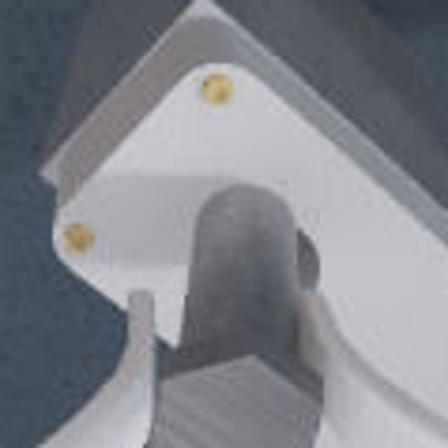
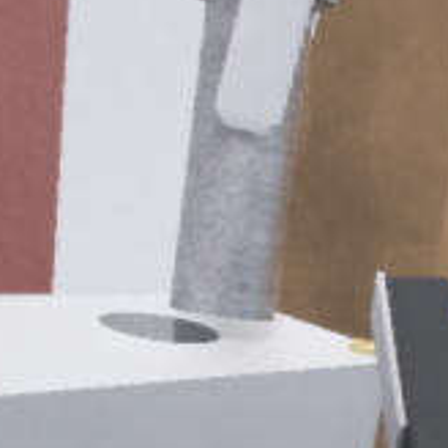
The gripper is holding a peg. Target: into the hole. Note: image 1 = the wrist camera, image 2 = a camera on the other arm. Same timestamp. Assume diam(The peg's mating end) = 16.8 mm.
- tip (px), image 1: (245, 231)
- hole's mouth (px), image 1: (264, 271)
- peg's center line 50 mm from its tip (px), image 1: (235, 404)
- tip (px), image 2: (221, 313)
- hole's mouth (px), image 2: (159, 327)
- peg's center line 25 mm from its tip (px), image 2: (241, 155)
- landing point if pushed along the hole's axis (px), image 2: (218, 332)
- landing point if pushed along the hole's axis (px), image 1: (244, 223)
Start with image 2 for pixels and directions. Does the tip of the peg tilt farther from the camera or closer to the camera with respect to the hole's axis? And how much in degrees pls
closer, 7°
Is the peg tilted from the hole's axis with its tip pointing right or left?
right
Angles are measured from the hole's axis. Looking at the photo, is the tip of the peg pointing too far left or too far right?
It's pointing too far right.
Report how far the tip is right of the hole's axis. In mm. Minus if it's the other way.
+9.3
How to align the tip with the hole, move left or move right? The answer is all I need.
left
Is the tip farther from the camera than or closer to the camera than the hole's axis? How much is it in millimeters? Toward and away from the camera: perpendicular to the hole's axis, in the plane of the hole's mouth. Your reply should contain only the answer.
farther, 2.8 mm
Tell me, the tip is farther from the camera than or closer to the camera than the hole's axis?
farther
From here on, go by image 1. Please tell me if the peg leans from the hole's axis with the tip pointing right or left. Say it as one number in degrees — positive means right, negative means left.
+7
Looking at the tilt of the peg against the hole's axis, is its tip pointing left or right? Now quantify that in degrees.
right, 7°
